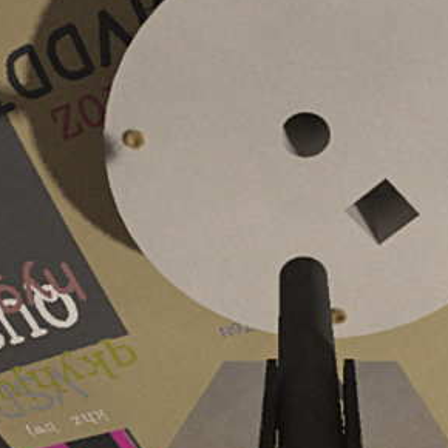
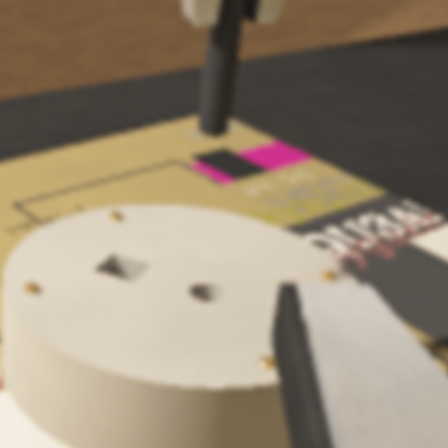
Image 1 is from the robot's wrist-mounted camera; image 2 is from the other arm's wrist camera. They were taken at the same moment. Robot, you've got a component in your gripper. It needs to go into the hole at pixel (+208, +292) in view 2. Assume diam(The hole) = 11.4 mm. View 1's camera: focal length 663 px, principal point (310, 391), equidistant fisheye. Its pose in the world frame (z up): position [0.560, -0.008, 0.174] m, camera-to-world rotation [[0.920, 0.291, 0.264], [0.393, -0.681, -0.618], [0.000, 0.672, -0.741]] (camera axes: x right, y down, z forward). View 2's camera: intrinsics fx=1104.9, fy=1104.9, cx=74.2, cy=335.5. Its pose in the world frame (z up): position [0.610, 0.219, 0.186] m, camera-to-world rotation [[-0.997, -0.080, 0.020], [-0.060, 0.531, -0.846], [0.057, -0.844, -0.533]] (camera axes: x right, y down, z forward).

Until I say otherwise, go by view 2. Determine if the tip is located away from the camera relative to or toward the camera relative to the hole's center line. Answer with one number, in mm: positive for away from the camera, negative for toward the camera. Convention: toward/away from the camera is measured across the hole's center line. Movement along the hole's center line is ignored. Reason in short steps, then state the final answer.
View 2: tip at (212, 131), hole at (208, 292)
View 1: tip at (303, 275), hole at (305, 135)
Let g be the gap along the axis, d the offset away from view 2's camera, and s the offset to the right in view 2
s ≈ -4.8 mm
In view 2 it looks 43.5 mm out along the axis: 0.87 g + 0.49 d = 43.5
In view 1 it looks 24.9 mm out along the axis: 0.34 g + 0.83 d - 0.44 s = 24.9
Solving: g = 44.9 mm, d = 9.1 mm
Answer: 9.1
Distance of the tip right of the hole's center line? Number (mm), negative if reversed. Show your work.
Tip at (212, 131), hole at (208, 292)
Gap along the axis ≈ 44.9 mm
Pushed straight in, it lands at (193, 275)
Its miss has a component of 16.6 px left
Scale that way ≈ 3.46 px/mm
Offset = 16.6 / 3.46 = 4.8 mm
Answer: -4.8
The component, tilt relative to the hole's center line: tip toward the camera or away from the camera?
Away
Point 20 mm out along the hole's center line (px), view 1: (305, 168)
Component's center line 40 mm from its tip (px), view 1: (310, 429)
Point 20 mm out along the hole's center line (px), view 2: (217, 230)
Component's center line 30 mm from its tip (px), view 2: (226, 23)
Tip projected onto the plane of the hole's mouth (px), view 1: (305, 175)
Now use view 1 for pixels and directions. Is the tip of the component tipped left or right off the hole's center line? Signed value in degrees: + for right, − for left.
-2
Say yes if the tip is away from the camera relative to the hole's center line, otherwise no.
Yes
